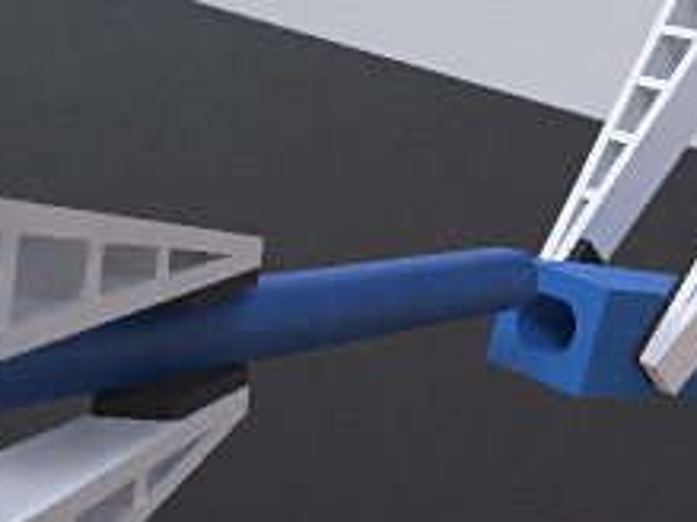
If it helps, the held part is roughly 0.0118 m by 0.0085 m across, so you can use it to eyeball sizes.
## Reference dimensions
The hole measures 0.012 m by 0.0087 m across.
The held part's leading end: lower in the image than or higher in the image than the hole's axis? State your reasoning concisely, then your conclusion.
Leading end at (507,277), hole at (545,323)
Gap along the axis ≈ 12.3 mm
Pushed straight in, it lands at (560,283)
Its miss has a component of 41.8 px up in the image
Scale that way ≈ 6.68 px/mm
Offset = 41.8 / 6.68 = 6.3 mm
So: higher

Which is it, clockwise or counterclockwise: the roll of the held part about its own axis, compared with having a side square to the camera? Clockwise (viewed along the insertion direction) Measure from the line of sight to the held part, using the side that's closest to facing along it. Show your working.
Across its leading end, its midline runs from (505,306) to (509,248)
Square to the camera, that would run from (510,306) to (503,248)
So it's rolled about 14° clockwise
So: clockwise

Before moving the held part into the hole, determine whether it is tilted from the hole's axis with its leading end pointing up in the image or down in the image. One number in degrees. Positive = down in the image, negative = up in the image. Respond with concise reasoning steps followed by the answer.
Leading end at (507,277)
50 mm back along its center line: (230,321)
If it were straight, that would be at (214,247)
The difference has a component of 73.3 px down in the image
At about 9.22 px/mm, that's 73.3 / 9.22 = 8.0 mm
Its back end leans asin(8.0 / 50) = 9° that way, so its leading end points up in the image
So: -9

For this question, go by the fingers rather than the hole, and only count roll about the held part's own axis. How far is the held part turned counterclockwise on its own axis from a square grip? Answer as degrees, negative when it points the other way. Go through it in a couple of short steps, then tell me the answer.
Across its leading end, its midline runs from (505,306) to (509,248)
Square in the fingers, that would run from (505,306) to (509,248)
So it's rolled about 0°
So: 0

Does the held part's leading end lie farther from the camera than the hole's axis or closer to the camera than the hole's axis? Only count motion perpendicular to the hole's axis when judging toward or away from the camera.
closer

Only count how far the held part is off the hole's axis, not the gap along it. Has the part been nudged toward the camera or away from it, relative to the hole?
Toward it

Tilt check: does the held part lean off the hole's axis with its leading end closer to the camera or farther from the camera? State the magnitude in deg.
farther, 5°

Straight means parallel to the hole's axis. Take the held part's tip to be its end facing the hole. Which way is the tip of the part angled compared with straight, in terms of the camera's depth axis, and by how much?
Away from the camera, 5°
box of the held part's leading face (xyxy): [475, 247, 539, 308]
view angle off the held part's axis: 38°
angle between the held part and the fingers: 26°
